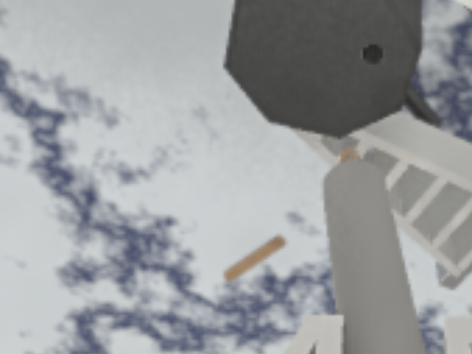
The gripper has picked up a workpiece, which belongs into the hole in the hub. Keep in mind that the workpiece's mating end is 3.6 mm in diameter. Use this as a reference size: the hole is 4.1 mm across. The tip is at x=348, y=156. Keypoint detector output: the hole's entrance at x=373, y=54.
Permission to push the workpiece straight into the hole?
No. Tilt the workpiece's back end 8 degrees left and 6 degrees away from the camera, pivoting on its tip. Move the workpiece 2.8 mm right and 3.9 mm toward the camera. Then slide it straight in.
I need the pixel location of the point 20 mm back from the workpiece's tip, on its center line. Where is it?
x=361, y=227
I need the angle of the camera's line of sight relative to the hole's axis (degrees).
30
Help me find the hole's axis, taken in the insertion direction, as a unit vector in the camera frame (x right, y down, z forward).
[-0.02, -0.64, 0.77]
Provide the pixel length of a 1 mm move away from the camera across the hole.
4.6
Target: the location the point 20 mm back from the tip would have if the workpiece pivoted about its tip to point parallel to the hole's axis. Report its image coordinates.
x=341, y=237
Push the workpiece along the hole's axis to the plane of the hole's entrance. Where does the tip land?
x=356, y=71
